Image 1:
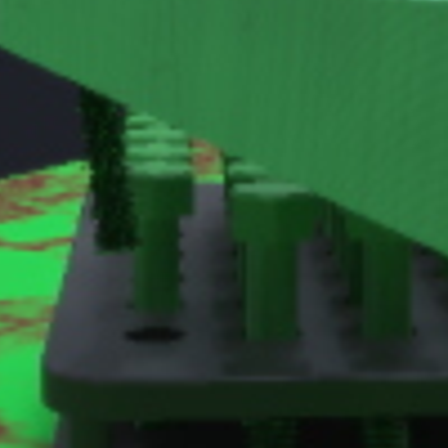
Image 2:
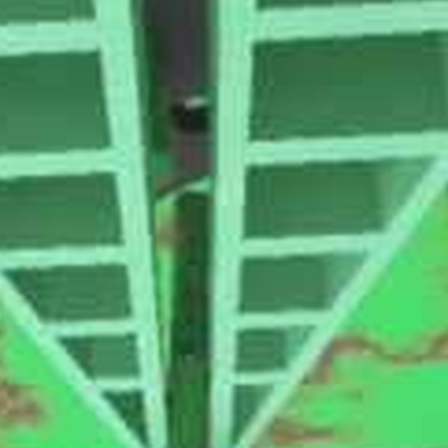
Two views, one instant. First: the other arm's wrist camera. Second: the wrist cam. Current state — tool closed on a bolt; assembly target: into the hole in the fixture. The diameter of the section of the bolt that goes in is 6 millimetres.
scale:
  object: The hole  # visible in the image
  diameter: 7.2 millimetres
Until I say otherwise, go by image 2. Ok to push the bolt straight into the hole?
Not yet. Swing the bolt's rear end 2 deg right and 10 deg towards the camera, pivoting on its tip. Shift the bolt 4.9 mm towards the camera. Then push it straight in.
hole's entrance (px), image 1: (154, 335)
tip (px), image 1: (118, 250)
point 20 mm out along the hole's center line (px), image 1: (153, 162)
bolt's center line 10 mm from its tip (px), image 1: (107, 164)
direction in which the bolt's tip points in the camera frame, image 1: [0.12, 0.99, 0.06]
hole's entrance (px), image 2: (194, 115)
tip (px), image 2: (194, 199)
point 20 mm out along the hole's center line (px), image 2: (195, 248)
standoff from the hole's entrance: 9.3 mm
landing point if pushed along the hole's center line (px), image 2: (194, 140)
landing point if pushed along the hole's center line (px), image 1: (119, 329)
